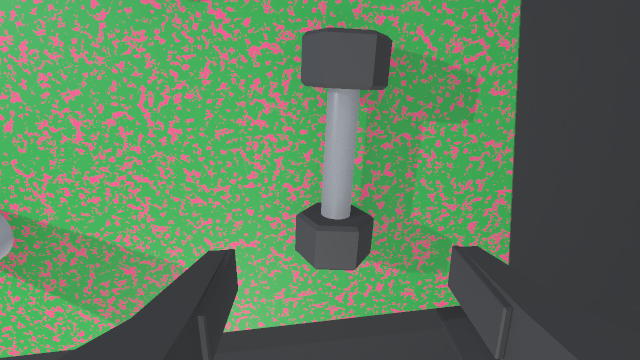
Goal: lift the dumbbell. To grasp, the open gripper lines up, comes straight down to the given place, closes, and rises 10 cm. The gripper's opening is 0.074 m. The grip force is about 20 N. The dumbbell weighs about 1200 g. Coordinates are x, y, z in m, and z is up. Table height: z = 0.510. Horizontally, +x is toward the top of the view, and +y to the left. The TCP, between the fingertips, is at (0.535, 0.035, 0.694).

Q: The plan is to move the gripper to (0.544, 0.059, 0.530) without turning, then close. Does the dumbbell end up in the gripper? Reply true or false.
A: false
